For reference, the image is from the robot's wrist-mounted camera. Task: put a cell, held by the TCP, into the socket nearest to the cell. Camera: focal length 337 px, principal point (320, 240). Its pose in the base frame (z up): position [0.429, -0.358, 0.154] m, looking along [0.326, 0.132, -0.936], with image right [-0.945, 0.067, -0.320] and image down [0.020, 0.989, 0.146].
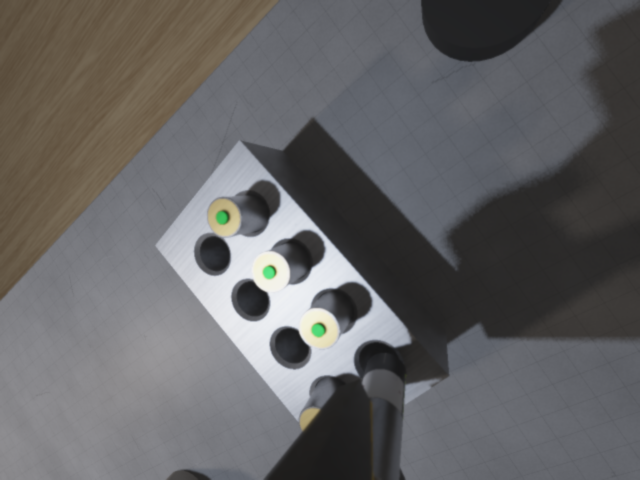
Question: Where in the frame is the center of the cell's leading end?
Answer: (386, 370)

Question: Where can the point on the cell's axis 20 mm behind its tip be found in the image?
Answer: (379, 407)

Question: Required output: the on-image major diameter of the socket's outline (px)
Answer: 43 px

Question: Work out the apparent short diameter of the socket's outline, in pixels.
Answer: 37 px

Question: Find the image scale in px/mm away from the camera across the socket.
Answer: 2.5

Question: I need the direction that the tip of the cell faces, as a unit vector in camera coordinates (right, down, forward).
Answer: [0.28, -0.22, 0.93]

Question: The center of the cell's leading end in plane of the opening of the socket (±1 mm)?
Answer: Yes

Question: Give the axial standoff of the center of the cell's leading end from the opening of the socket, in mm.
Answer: 0.7 mm

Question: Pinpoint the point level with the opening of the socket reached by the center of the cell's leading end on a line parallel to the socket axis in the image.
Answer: (386, 369)

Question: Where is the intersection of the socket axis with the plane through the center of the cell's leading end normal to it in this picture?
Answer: (377, 364)

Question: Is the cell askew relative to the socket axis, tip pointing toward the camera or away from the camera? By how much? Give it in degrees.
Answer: Toward, 3 deg

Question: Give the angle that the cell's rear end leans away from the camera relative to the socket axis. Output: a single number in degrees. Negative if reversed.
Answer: 3

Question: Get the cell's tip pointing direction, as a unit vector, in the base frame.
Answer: [0.04, -0.07, -1.00]

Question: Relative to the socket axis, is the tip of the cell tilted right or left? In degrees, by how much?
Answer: Left, 3 deg

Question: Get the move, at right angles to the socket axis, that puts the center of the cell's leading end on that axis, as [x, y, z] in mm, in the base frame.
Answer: [2.9, -1.9, 0.0]

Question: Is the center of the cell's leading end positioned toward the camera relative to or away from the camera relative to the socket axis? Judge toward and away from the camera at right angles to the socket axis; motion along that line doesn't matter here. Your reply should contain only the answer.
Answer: Away

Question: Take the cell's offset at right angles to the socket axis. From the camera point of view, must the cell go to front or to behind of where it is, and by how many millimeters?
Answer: To front, 0.9 mm
